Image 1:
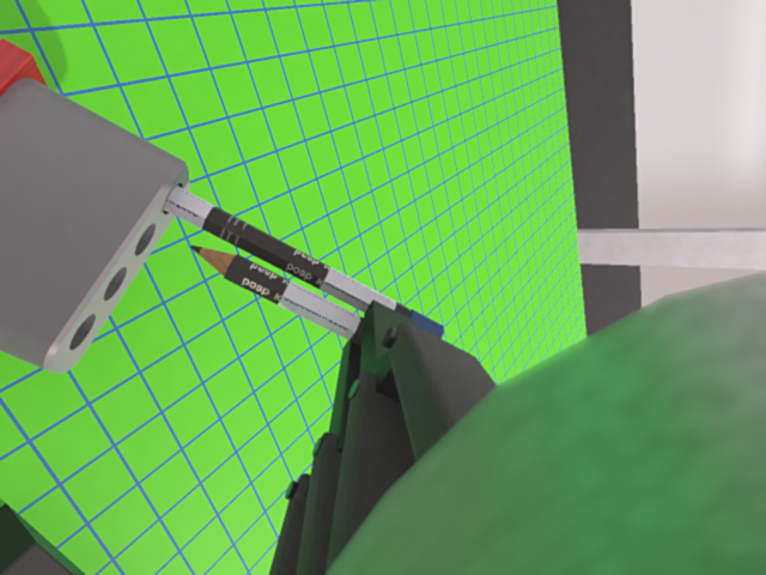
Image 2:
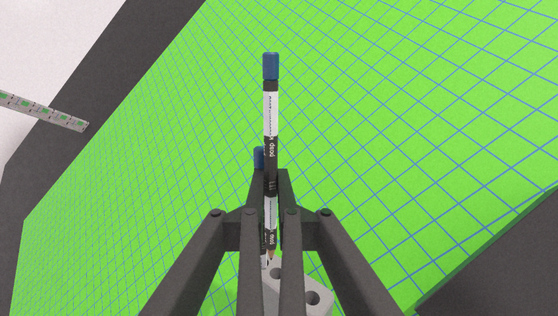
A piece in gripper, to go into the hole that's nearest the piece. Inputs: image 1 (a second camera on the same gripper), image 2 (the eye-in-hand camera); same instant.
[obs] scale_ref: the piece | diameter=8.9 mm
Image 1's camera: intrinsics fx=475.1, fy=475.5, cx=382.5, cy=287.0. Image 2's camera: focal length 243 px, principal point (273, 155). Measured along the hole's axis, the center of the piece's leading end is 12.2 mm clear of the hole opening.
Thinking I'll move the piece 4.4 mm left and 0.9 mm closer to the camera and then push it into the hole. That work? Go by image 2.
Not yet. That move goes the wrong way. Move the piece 4.4 mm right and 0.9 mm closer to the camera. Then push it straight in.
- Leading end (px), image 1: (191, 246)
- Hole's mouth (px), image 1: (145, 239)
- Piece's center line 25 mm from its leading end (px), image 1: (267, 284)
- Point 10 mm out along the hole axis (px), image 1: (177, 255)
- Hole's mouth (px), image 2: (276, 273)
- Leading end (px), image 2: (271, 259)
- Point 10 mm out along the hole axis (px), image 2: (276, 263)
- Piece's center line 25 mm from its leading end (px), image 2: (271, 232)
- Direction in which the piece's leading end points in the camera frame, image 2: [0.00, 0.93, 0.37]
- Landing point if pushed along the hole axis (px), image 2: (271, 272)
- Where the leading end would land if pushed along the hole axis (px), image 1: (152, 226)
